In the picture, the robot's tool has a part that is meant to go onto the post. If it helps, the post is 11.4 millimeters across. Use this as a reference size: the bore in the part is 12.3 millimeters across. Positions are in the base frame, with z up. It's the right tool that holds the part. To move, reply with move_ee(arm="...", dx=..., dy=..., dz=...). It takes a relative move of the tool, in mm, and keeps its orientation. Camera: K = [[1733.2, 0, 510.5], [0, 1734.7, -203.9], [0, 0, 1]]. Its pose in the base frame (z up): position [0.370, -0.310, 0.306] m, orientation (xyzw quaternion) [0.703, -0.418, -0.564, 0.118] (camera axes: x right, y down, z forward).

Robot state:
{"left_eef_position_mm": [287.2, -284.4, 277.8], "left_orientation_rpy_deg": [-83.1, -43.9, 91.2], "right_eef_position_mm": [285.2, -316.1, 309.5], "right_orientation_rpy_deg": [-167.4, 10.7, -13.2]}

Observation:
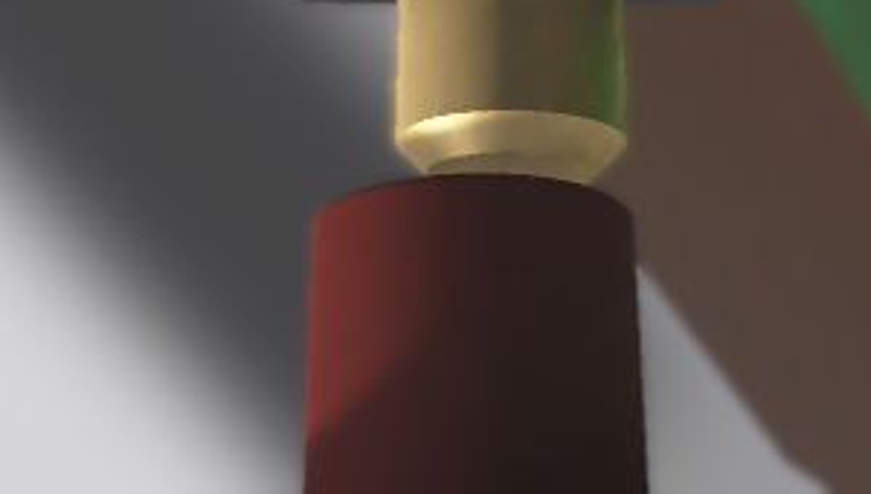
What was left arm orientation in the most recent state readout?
[-83.1, -43.9, 91.2]
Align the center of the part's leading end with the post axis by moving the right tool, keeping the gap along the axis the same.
move_ee(arm="right", dx=2.4, dy=-1.3, dz=-1.2)
